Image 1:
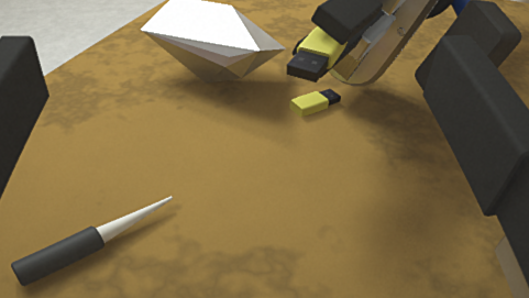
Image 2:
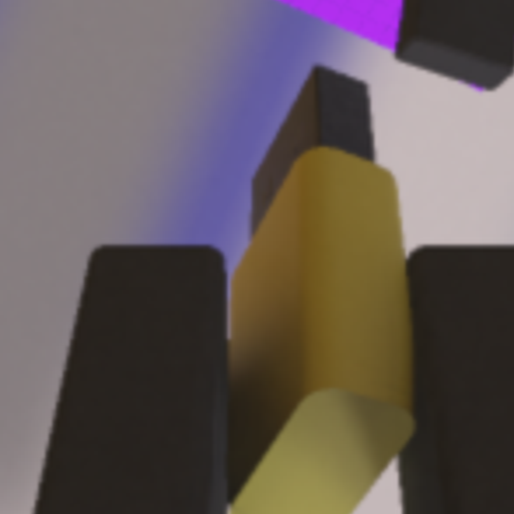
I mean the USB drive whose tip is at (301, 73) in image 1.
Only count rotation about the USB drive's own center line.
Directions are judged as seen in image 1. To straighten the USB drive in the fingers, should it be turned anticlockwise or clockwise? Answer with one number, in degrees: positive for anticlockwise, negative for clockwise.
-24

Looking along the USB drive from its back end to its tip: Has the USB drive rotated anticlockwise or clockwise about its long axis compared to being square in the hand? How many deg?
24 degrees clockwise

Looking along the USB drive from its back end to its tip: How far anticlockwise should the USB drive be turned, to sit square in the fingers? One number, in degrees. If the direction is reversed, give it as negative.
+24
